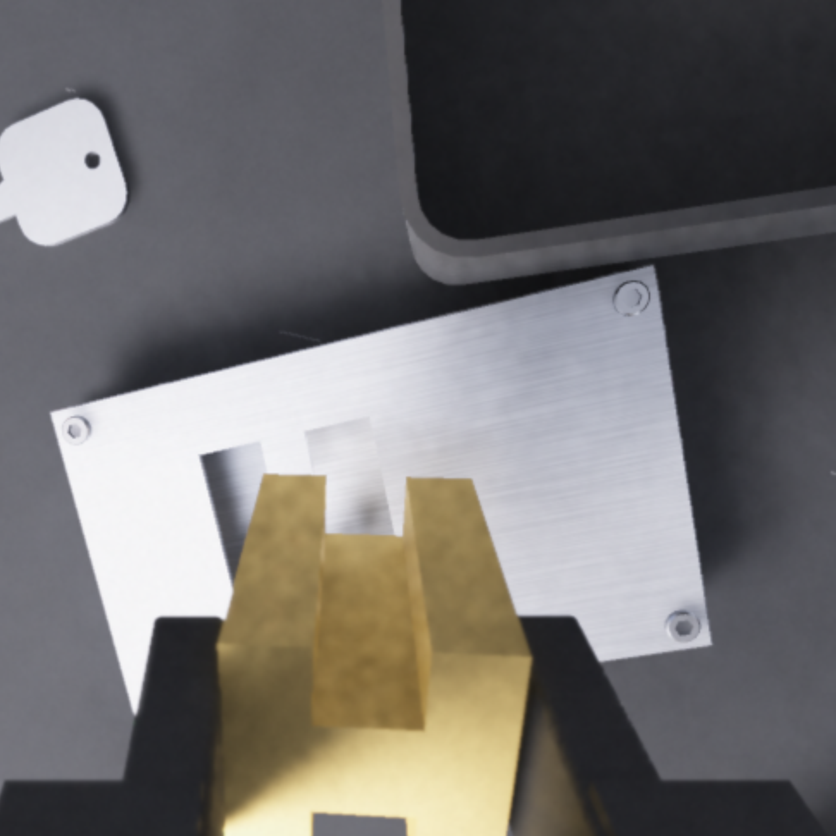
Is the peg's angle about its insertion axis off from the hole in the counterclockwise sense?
No.

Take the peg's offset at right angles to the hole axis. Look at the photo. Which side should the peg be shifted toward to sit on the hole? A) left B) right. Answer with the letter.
A

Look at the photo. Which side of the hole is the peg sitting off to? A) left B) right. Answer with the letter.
B

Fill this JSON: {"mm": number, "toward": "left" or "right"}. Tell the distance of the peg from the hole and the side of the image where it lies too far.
{"mm": 16, "toward": "right"}

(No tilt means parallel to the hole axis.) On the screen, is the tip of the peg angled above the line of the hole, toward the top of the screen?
Yes

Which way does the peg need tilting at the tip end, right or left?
Right

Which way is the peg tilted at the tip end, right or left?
Left

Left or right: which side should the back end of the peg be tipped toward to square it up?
Left
